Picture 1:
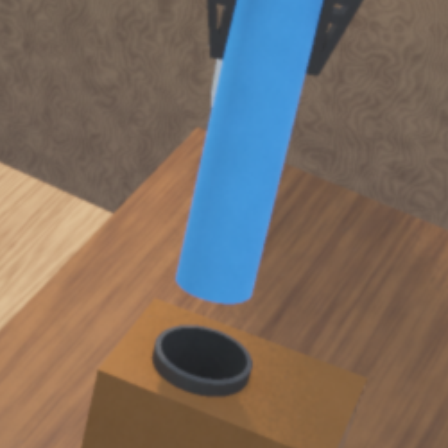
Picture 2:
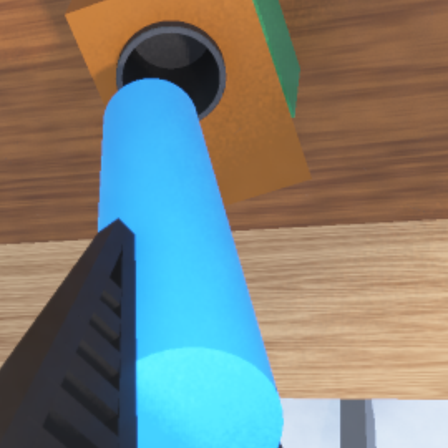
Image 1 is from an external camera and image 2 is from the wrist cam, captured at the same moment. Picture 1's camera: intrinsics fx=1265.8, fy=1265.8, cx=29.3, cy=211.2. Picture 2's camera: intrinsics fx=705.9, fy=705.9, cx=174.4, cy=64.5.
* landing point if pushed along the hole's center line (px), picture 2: (153,80)
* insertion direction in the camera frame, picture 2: [-0.01, -0.37, 0.93]
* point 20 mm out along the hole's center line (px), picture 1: (215,310)
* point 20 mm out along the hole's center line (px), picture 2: (171,103)
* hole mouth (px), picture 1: (203,352)
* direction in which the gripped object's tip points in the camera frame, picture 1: [-0.15, 0.91, 0.39]
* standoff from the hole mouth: 34 mm
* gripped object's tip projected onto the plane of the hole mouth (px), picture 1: (194,358)
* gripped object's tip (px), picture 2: (150,123)
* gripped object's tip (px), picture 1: (213,285)
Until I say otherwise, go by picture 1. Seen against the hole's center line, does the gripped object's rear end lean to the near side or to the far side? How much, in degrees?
5.6° to the far side
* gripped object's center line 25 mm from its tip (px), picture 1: (227,224)
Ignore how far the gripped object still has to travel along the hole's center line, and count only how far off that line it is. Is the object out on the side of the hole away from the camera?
No
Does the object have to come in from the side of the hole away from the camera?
No
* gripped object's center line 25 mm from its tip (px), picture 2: (154,158)
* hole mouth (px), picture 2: (171,79)
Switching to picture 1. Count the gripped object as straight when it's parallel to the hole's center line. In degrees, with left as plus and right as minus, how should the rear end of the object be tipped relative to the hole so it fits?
-1.5°
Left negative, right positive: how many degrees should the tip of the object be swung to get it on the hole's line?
-1.5°
